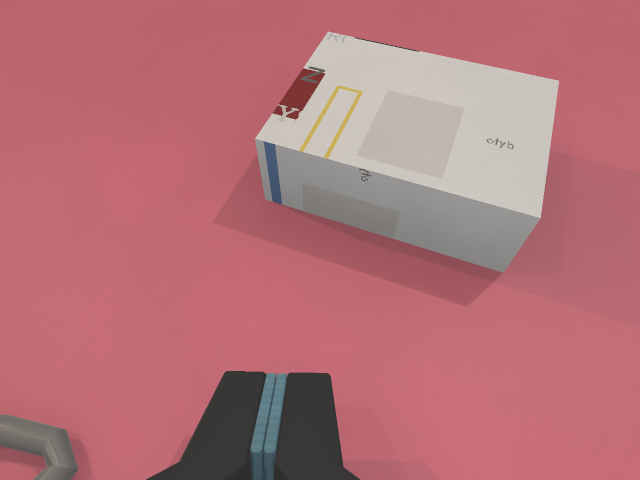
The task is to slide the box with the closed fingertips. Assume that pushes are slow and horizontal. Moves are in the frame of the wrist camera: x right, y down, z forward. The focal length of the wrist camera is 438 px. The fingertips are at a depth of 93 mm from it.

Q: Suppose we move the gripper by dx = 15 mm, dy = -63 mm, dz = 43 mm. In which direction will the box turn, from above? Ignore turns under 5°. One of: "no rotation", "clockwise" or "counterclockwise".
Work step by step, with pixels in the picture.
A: The push goes from (277, 392) to (339, 140).
In the picture, it goes mostly up.
The center of mass is at (408, 141). Projected to the push's height, it's at (409, 136).
The push's line passes left of the center of mass.
Pushing up, left of the center of mass, turns it clockwise.
Answer: clockwise
